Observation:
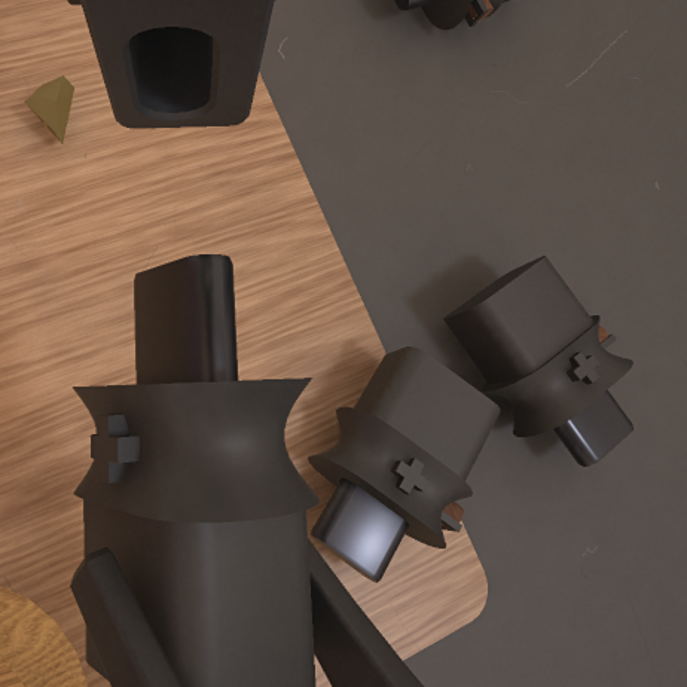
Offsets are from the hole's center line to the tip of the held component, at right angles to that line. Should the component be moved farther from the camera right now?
No
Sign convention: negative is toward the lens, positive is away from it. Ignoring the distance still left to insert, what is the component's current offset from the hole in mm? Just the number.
20.1
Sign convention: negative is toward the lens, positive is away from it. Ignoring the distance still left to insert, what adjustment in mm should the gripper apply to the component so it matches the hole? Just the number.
-20.1
